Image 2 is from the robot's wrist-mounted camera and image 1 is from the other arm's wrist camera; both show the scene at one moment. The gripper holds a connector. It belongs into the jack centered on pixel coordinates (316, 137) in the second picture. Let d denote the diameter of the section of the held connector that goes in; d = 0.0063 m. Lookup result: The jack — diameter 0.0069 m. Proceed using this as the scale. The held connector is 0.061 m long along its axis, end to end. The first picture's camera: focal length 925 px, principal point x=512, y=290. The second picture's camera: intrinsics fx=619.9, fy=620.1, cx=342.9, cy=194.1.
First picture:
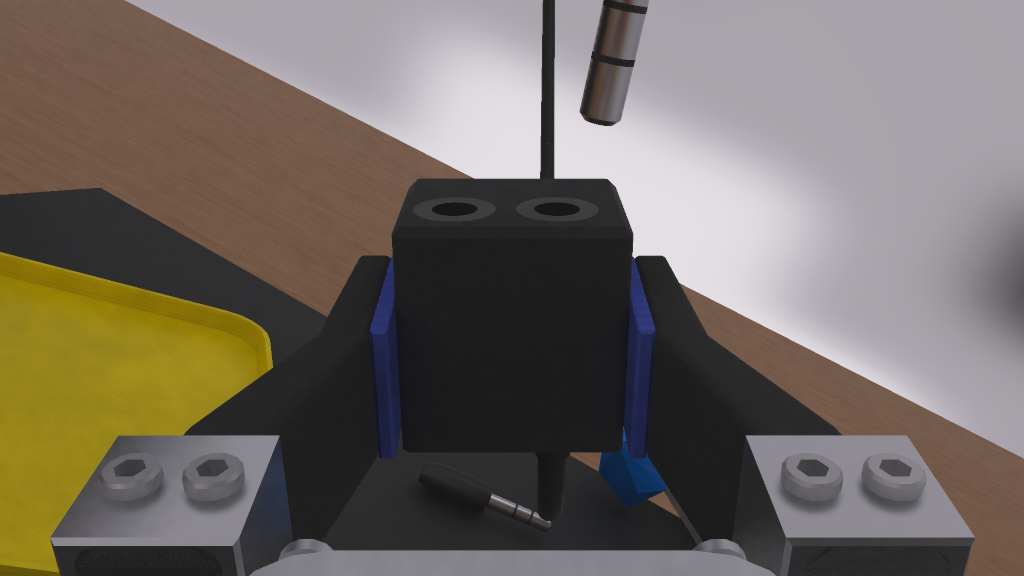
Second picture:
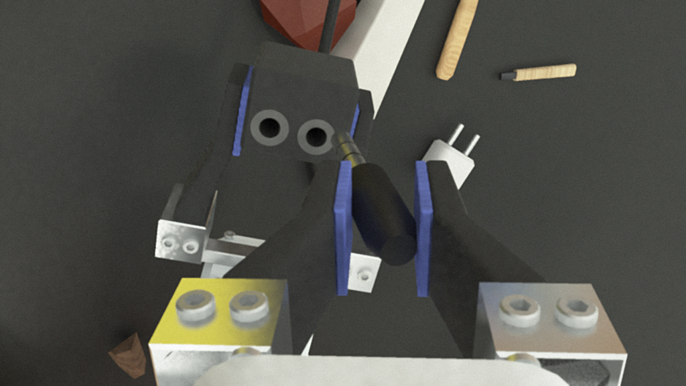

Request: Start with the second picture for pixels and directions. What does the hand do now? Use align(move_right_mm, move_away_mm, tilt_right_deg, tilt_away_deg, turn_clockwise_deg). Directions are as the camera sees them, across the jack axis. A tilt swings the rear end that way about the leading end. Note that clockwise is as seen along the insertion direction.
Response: align(-7.5, 3.9, -10, -3, 0)
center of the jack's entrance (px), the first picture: x=557, y=209
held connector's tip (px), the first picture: x=598, y=121
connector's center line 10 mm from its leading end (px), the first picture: x=613, y=54
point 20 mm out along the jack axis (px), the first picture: x=559, y=72
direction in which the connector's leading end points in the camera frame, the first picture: [-0.19, 0.91, 0.38]
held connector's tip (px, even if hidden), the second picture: x=340, y=138
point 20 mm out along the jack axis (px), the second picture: x=316, y=162
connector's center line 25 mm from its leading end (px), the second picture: x=360, y=176
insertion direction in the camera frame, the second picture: [-0.04, -0.45, 0.89]
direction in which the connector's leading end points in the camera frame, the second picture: [-0.22, -0.48, 0.85]
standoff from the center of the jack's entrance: 11.9 mm
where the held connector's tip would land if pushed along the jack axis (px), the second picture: x=339, y=125
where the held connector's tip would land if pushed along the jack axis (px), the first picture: x=595, y=198
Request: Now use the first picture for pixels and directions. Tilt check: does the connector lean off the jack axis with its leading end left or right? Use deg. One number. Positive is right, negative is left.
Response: -11
